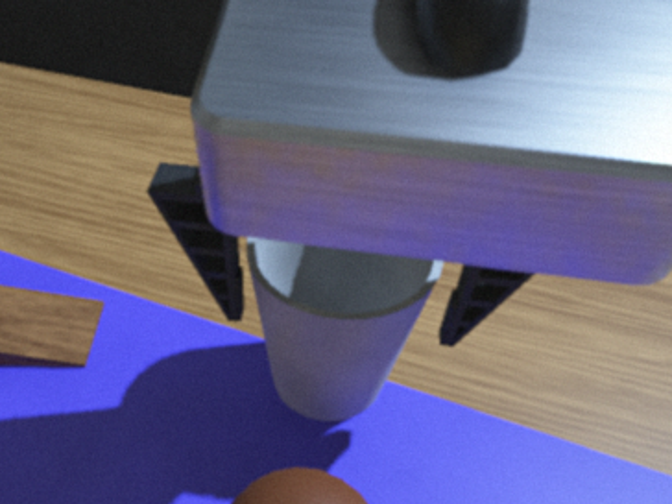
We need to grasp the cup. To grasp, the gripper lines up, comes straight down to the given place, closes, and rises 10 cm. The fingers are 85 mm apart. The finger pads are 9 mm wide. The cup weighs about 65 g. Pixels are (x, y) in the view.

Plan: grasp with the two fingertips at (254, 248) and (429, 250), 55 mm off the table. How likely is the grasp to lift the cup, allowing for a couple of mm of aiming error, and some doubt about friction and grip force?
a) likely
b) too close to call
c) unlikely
c
